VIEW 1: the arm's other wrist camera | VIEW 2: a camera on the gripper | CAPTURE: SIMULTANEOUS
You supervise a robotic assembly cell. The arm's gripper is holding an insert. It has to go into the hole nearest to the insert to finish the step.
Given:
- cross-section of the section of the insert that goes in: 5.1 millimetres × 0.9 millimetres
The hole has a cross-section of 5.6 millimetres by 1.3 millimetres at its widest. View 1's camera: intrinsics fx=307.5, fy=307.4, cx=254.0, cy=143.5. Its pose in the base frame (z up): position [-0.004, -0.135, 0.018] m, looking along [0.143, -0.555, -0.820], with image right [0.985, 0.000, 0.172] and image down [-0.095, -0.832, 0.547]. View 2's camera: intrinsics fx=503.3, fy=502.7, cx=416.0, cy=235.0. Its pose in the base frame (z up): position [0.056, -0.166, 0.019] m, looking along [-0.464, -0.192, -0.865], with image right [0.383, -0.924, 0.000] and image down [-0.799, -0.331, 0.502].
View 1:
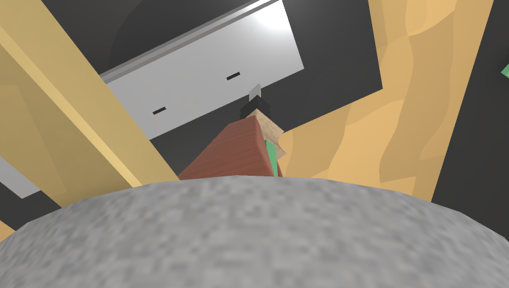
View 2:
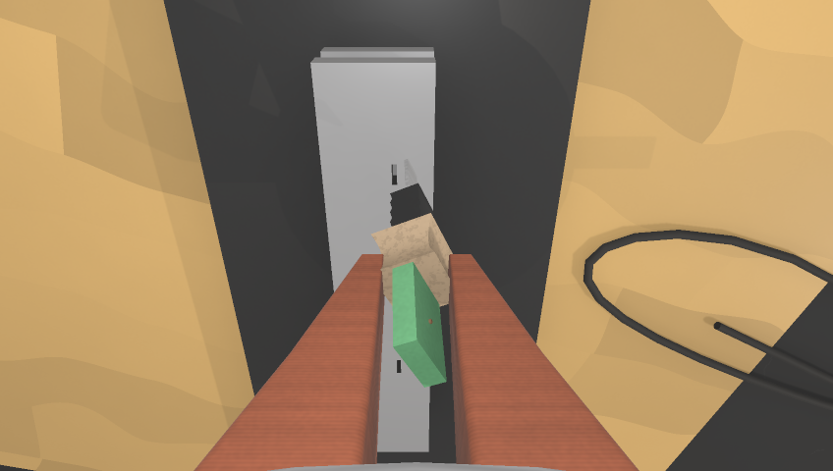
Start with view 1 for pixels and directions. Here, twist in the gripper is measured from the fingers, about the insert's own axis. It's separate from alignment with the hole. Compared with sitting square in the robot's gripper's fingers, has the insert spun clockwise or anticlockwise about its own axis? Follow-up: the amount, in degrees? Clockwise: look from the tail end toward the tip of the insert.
23.1° anticlockwise
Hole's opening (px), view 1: [233, 76]
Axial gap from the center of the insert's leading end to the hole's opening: 9 mm
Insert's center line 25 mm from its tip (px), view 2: [414, 241]
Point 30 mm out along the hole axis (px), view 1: [244, 111]
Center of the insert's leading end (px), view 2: [410, 167]
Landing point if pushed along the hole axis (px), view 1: [250, 78]

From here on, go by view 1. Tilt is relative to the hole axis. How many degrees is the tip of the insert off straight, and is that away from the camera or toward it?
3.1°, toward the camera

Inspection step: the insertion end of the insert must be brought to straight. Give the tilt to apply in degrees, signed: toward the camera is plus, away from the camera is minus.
-3.1°
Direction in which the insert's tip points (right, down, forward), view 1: [0.00, -0.64, 0.77]
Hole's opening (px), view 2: [394, 174]

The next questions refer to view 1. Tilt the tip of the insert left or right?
Left

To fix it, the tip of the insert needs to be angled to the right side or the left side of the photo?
It needs to be angled to the left side.
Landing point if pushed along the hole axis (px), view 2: [410, 152]

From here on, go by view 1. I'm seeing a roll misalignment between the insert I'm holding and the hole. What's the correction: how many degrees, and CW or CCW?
23.4° CW

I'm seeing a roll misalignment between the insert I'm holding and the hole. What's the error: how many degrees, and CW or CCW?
23.4° CCW
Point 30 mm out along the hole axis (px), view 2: [388, 234]
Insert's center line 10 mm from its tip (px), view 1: [255, 102]

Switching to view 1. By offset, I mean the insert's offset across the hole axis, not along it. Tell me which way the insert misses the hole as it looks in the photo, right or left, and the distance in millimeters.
Right, 6 millimeters

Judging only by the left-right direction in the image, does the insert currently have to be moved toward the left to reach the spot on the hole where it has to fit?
Yes
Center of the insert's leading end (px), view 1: [254, 88]

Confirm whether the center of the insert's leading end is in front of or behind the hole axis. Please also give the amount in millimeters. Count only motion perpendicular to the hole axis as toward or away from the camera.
4 mm behind

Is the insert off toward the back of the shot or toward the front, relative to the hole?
Toward the back
